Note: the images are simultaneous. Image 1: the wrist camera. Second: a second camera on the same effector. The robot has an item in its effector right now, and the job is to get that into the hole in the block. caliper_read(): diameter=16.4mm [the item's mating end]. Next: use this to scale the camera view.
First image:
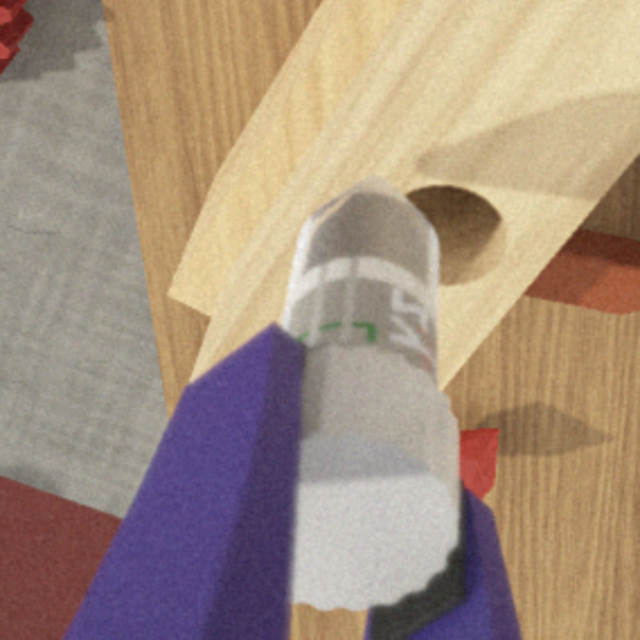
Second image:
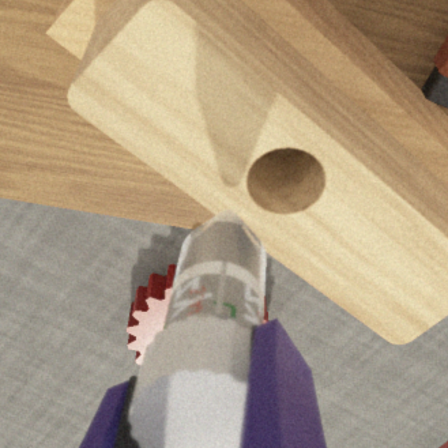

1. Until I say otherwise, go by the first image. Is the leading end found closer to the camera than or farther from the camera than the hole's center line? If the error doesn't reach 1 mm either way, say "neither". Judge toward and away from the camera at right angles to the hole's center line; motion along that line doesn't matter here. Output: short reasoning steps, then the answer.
The first image: leading end at [375, 188], hole at [444, 236]
The second image: leading end at [228, 218], hole at [286, 181]
Let g be the gap along the axis, d the offset away from the first image's camera, and s the offset to the right in the first image
s ≈ -9.9 mm
In the first image it looks -4.9 mm out along the axis: 0.61 g + 0.79 d + 0.04 s = -4.9
In the second image it looks -12.7 mm across the axis (right is positive): 0.89 d + 0.46 s = -12.7
Solving: g = 4.5 mm, d = -9.2 mm
=> closer
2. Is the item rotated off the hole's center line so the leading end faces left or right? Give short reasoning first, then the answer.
Leading end at [375, 188]
50 mm back along its center line: [345, 468]
If it were straight, that would be at [309, 499]
The difference has a component of 31.8 px right
At about 10.92 px/mm, that's 31.8 / 10.92 = 2.9 mm
Its back end leans asin(2.9 / 50) = 3° that way, so its leading end points left
=> left
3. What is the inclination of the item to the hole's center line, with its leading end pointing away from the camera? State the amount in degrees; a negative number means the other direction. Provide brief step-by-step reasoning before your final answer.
Leading end at [375, 188]
50 mm back along its center line: [345, 468]
If it were straight, that would be at [309, 499]
The difference has a component of 34.0 px closer to the camera
At about 7.54 px/mm, that's 34.0 / 7.54 = 4.5 mm
Its back end leans asin(4.5 / 50) = 5° that way, so its leading end points farther from the camera
=> 5
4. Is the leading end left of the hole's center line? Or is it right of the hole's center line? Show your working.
Leading end at [375, 188], hole at [444, 236]
Gap along the axis ≈ 4.6 mm
Pushed straight in, it lands at [379, 168]
Its miss has a component of 75.0 px left
Scale that way ≈ 7.61 px/mm
Offset = 75.0 / 7.61 = 9.9 mm
=> left
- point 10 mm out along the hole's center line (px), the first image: [438, 284]
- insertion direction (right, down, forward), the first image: [0.07, -0.51, 0.86]
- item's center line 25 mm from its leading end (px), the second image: [219, 290]
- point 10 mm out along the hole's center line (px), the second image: [289, 209]
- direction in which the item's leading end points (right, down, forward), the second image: [0.02, -0.45, 0.89]
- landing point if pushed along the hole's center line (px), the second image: [228, 205]
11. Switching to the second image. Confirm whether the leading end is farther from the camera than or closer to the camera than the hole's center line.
farther
